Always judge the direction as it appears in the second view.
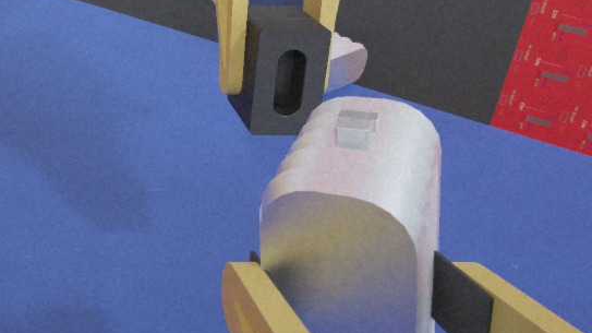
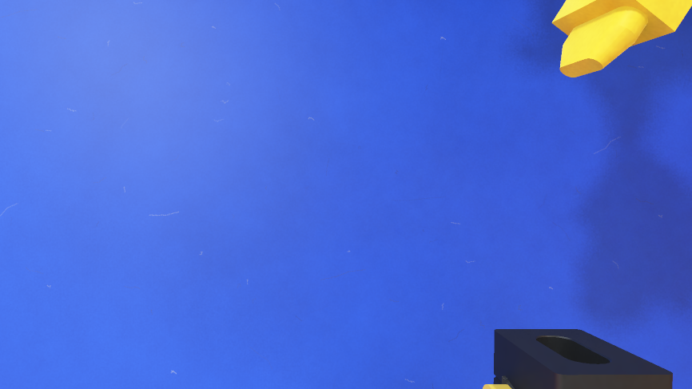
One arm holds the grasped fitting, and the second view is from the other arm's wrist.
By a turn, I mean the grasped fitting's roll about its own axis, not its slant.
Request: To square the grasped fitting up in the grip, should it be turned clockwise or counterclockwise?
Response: Counterclockwise

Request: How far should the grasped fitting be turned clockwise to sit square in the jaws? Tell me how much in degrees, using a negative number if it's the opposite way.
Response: -7
